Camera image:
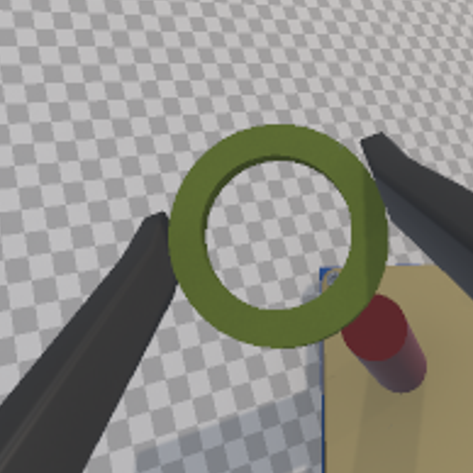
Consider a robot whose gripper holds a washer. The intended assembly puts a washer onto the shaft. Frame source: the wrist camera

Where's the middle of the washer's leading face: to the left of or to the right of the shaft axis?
Left

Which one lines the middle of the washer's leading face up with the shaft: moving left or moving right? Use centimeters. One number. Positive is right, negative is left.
0.45

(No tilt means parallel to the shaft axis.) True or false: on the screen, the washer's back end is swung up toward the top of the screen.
False

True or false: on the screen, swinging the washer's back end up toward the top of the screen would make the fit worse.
False

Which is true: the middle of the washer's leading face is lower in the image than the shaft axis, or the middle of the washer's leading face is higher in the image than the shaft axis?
Lower

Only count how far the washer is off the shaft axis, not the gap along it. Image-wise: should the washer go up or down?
Up

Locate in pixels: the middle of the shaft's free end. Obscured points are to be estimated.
[373, 326]

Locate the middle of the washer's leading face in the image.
[277, 233]

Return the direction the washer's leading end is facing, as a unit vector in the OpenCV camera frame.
[0.28, 0.37, 0.88]

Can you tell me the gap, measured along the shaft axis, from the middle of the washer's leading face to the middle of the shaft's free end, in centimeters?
8.90 cm

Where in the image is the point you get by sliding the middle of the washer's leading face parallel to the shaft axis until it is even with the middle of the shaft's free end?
[359, 338]

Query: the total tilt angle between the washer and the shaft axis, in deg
12°
